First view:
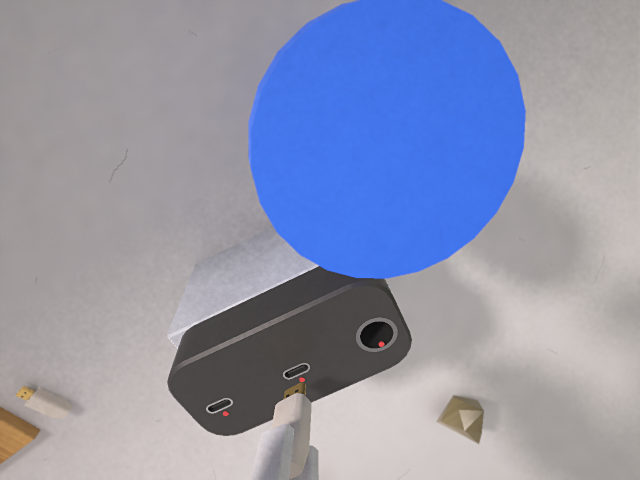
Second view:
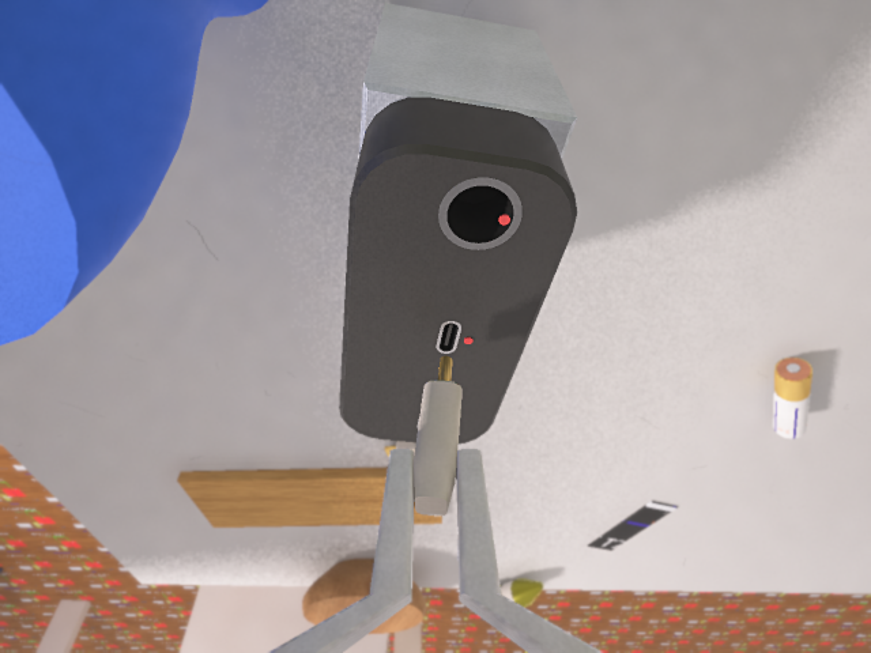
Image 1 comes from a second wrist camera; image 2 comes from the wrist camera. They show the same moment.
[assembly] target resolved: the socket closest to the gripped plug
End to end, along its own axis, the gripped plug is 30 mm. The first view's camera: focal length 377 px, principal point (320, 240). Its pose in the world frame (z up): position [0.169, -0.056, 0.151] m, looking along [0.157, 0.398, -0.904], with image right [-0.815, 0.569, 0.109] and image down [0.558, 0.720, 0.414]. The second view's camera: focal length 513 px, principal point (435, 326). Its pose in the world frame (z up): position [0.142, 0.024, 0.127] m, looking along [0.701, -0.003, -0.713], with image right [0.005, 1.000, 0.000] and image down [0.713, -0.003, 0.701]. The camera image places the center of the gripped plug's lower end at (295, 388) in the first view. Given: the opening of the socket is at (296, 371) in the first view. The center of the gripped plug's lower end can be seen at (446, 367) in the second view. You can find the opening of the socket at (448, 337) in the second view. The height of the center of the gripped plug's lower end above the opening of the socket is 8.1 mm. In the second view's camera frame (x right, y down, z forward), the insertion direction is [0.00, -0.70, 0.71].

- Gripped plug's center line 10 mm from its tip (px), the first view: (292, 412)
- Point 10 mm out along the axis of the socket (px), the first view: (298, 393)
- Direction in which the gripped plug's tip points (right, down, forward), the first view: [0.02, -0.39, 0.92]
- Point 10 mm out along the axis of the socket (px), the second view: (449, 372)
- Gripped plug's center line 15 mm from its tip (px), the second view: (439, 430)
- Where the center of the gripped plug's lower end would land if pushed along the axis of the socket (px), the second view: (445, 339)
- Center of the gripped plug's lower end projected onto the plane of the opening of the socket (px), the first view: (294, 370)
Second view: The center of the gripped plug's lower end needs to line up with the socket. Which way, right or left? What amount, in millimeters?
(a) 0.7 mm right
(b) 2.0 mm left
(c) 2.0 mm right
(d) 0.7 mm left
a
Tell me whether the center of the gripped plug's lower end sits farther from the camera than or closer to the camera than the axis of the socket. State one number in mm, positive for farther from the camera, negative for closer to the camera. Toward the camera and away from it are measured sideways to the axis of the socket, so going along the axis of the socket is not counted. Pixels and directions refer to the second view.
0.5
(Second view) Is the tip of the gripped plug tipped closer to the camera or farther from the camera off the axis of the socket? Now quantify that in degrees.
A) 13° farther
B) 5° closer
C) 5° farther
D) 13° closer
B
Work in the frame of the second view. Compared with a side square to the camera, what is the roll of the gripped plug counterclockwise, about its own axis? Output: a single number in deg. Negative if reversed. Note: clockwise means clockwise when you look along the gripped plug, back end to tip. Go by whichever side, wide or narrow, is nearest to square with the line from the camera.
3
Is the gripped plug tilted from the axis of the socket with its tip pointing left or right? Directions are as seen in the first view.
Right
